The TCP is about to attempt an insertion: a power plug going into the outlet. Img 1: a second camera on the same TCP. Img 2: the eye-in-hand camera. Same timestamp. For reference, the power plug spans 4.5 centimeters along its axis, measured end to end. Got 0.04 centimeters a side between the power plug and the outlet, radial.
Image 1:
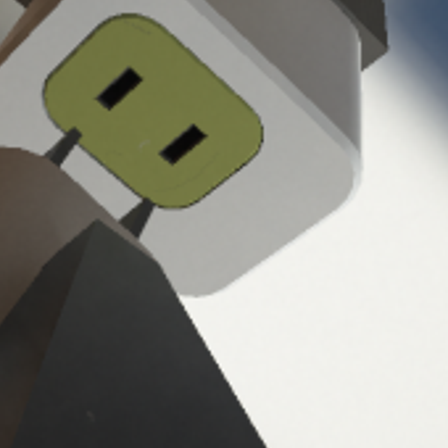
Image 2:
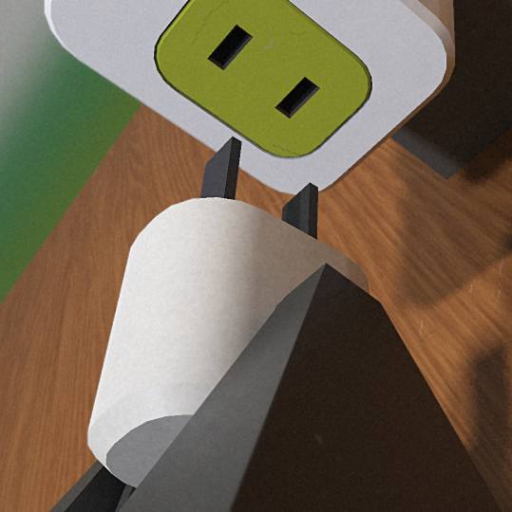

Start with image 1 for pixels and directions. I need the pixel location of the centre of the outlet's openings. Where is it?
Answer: (151,117)

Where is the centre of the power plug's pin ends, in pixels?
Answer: (100,178)

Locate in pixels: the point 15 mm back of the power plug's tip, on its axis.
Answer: (60,242)

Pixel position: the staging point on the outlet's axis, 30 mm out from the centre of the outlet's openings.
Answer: (106,242)

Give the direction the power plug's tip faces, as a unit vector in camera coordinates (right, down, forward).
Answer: [0.22, -0.51, 0.83]

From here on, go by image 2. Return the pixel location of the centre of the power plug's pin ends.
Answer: (263,173)

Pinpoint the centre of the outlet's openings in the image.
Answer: (264,73)

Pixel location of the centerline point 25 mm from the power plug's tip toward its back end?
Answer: (249,317)

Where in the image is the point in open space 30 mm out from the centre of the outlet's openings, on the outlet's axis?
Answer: (229,197)

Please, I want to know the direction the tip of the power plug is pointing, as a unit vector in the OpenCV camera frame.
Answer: [-0.05, -0.74, 0.67]

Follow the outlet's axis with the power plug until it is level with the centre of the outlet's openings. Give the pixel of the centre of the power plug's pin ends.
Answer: (283,91)

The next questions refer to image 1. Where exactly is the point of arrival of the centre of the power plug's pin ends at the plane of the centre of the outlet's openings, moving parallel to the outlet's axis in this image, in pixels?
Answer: (132,97)

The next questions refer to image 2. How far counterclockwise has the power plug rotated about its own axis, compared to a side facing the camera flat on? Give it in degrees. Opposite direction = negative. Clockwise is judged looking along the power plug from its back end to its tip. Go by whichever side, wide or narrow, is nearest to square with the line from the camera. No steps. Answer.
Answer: -31.6

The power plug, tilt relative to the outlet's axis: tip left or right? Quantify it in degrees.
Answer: Left, 5.6 deg

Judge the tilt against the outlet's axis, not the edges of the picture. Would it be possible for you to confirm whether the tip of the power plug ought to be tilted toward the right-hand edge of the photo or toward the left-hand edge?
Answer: It ought to be tilted toward the right-hand edge.

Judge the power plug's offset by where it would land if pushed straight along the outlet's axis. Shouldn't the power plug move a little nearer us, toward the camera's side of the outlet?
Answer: Yes

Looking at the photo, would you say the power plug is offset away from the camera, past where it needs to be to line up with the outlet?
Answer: Yes

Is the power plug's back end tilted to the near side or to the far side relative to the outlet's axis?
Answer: Far side
